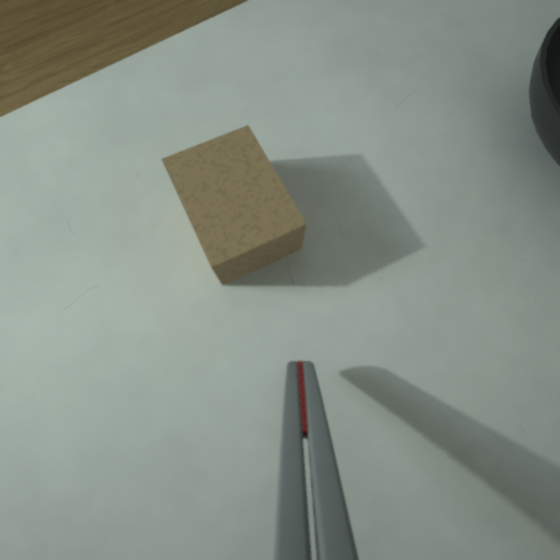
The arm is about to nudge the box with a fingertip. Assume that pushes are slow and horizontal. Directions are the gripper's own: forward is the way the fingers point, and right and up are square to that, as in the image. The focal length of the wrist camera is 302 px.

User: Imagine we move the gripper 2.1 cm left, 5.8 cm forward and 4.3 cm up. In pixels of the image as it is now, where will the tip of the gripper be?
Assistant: [257, 221]

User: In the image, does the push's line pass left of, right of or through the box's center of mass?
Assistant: Right of it

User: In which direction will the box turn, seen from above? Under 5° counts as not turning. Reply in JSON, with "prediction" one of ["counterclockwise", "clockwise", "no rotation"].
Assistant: {"prediction": "counterclockwise"}
